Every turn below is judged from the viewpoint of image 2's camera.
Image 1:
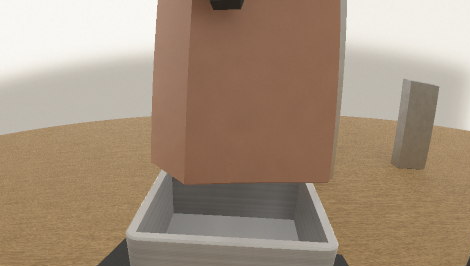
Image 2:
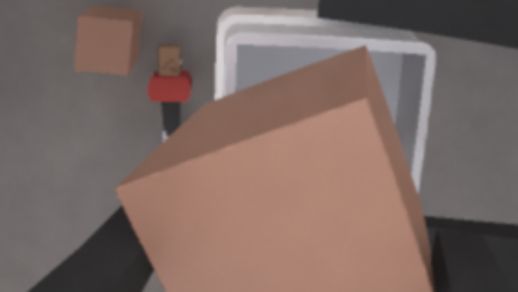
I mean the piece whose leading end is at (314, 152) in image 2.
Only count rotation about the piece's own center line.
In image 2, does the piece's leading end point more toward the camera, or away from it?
away

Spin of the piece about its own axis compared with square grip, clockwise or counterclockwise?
counterclockwise
